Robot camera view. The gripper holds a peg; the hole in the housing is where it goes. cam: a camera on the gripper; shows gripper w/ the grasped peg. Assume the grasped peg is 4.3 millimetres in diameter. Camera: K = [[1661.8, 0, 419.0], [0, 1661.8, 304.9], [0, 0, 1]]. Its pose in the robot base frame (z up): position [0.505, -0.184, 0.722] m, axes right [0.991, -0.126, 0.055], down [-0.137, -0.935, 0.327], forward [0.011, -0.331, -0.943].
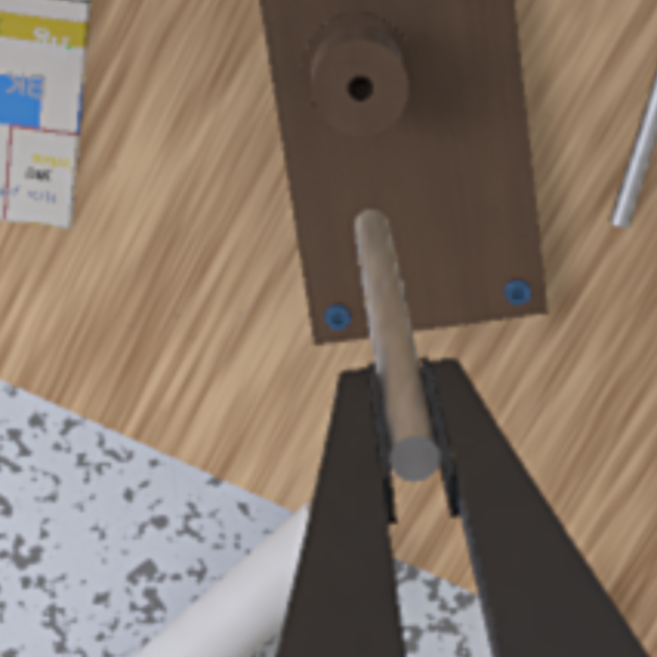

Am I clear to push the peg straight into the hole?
Yes. It's lined up and straight, so push it straight in.
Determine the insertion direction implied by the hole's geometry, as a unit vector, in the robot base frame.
[0.00, 0.00, -1.00]
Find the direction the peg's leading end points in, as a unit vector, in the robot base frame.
[-0.02, 0.00, -1.00]
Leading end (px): (371, 226)
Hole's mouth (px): (360, 88)
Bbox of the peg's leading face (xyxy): [354, 209, 388, 242]
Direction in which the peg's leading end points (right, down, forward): [-0.08, -0.32, 0.94]
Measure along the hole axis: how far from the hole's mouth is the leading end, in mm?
Unclear from nearly end-on: roughly 81 to 111 mm. A side view would settle it.
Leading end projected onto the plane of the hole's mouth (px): (357, 86)
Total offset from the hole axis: 1 mm
